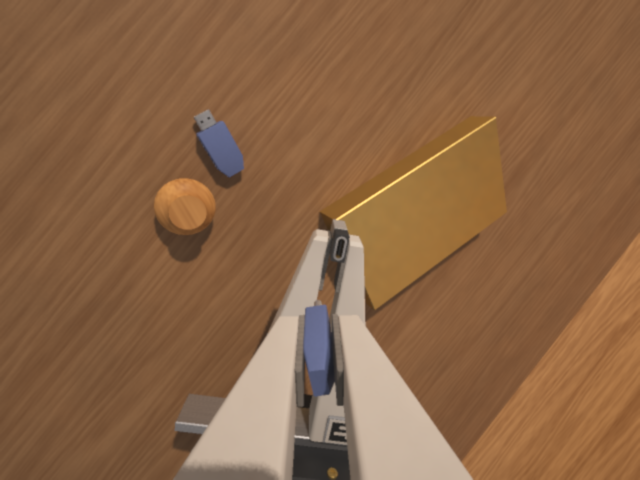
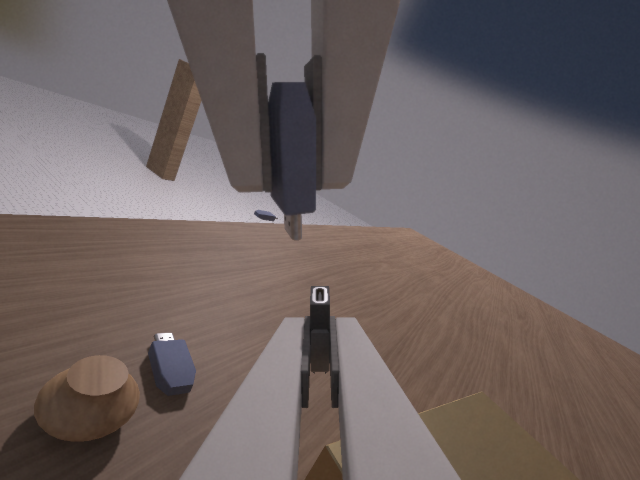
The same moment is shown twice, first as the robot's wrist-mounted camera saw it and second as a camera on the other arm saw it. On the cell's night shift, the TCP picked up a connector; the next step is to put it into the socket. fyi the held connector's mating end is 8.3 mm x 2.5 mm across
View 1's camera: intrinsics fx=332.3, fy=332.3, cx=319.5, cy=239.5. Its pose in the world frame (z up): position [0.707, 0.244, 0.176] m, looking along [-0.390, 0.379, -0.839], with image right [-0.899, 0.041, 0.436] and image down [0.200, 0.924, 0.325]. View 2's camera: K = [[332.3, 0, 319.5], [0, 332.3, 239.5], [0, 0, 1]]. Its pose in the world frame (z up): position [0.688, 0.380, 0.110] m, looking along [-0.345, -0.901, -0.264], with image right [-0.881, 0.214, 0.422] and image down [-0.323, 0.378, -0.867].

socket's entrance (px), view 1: (340, 248)
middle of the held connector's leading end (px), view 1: (319, 309)
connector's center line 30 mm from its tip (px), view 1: (319, 379)
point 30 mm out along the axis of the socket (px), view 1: (347, 281)
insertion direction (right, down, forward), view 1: [-0.02, -0.31, 0.95]
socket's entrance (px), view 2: (320, 294)
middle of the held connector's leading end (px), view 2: (293, 233)
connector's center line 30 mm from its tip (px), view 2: (288, 90)
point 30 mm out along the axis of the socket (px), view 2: (320, 193)
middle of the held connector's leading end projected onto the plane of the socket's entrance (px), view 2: (295, 322)
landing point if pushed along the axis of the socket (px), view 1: (318, 280)

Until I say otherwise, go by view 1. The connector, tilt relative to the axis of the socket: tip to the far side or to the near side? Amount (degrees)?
near side, 6°

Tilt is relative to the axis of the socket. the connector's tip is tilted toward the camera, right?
yes

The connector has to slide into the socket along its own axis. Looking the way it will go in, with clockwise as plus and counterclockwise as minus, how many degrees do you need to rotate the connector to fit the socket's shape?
+20°

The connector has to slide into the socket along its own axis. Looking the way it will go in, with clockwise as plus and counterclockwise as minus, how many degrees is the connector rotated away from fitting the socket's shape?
-20°

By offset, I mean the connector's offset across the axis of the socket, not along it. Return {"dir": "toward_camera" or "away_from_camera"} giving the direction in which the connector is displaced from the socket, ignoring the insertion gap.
{"dir": "away_from_camera"}

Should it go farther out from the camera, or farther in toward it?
Farther in toward the camera, 12.5 mm.

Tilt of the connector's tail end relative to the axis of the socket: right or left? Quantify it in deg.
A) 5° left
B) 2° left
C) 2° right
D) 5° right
B

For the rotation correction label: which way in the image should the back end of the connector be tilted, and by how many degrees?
Right, 2°

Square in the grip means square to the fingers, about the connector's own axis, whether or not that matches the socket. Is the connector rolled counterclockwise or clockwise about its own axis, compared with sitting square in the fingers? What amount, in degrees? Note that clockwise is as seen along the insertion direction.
counterclockwise, 9°

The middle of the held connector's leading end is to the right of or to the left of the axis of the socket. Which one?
left
